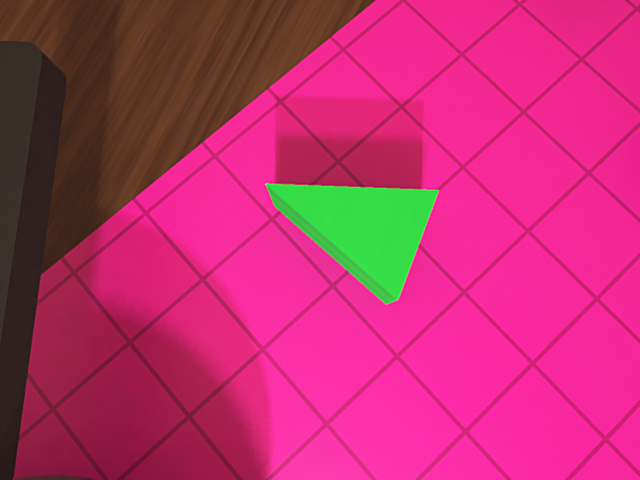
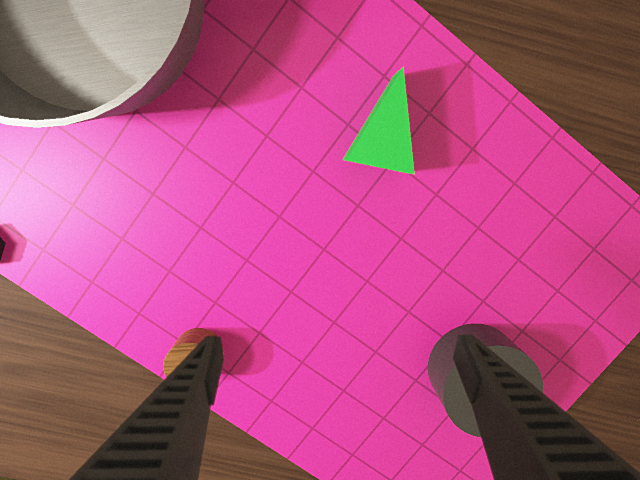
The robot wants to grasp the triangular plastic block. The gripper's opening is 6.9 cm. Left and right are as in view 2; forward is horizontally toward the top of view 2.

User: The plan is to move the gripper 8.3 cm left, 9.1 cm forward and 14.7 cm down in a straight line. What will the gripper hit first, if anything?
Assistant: The pan
